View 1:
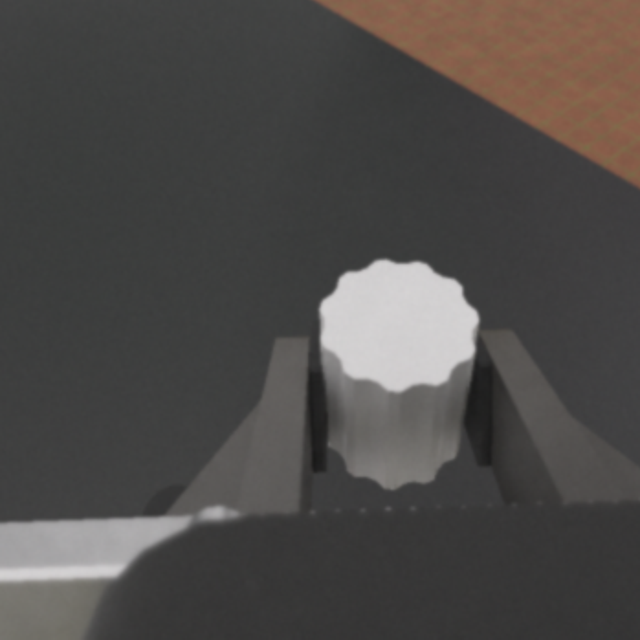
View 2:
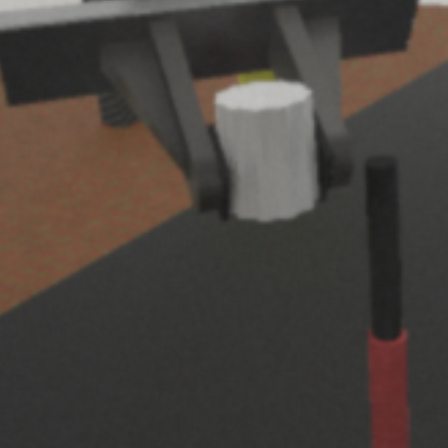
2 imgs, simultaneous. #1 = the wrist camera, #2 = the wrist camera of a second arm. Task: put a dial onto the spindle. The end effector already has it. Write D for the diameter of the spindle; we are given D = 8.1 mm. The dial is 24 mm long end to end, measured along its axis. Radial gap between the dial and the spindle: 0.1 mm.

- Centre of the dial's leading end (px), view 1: (393, 420)
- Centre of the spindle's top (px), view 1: (172, 515)
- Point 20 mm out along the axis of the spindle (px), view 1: (143, 437)
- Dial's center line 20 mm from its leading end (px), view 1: (397, 337)
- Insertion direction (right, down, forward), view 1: [0.03, 0.77, 0.63]
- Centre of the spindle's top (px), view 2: (381, 161)
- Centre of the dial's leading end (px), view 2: (272, 200)
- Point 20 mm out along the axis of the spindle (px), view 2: (378, 80)
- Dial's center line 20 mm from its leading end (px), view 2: (264, 111)
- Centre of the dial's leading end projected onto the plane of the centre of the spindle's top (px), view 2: (272, 203)
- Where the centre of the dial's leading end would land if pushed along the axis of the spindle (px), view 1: (393, 423)
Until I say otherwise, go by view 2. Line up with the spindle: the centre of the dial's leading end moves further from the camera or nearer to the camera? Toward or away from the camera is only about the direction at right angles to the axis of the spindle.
Further
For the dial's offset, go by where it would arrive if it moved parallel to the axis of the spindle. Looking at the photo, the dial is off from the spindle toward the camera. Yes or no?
Yes
